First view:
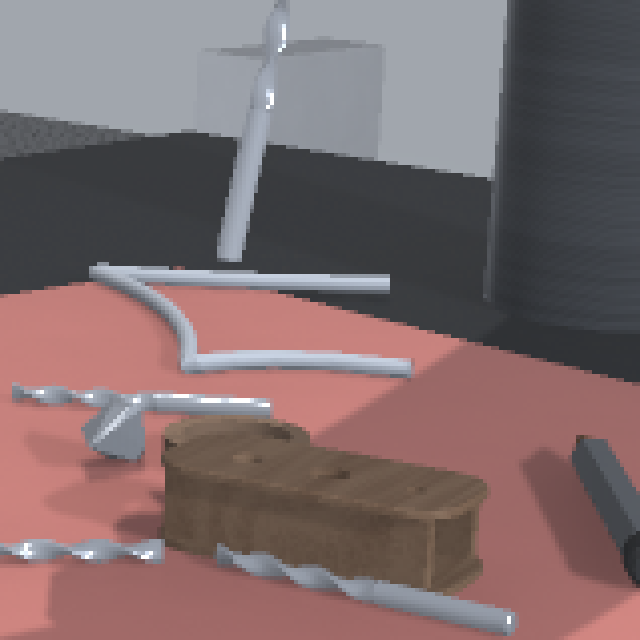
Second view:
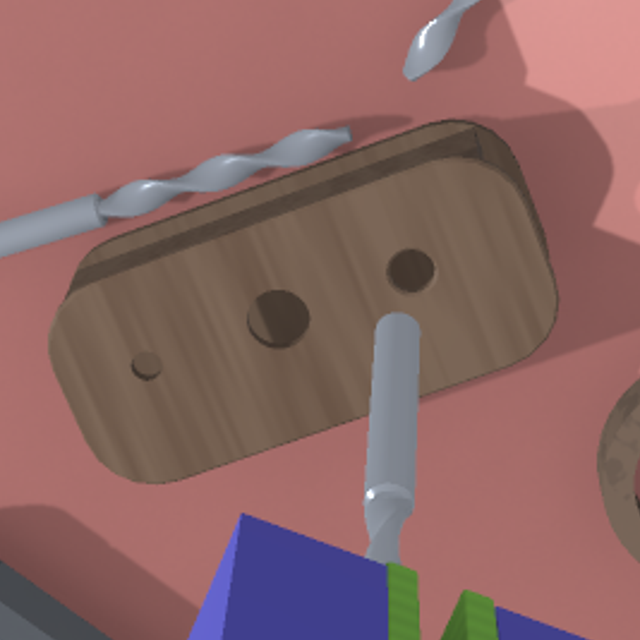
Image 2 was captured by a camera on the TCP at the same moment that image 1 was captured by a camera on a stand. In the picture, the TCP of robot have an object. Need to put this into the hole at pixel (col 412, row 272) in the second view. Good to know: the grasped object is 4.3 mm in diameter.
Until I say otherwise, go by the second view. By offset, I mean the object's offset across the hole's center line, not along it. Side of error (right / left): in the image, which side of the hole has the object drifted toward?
Left
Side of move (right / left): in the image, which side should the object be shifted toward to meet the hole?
Right
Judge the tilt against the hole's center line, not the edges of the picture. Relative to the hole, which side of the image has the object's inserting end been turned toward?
Right
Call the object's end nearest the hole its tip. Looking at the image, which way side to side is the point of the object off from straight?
Right
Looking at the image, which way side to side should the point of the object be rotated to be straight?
Left
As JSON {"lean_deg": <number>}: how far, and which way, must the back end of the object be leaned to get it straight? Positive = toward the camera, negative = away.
{"lean_deg": 11}
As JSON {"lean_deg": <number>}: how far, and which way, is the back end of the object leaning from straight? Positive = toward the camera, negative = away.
{"lean_deg": -11}
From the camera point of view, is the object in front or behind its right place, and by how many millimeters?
In front, 9 mm
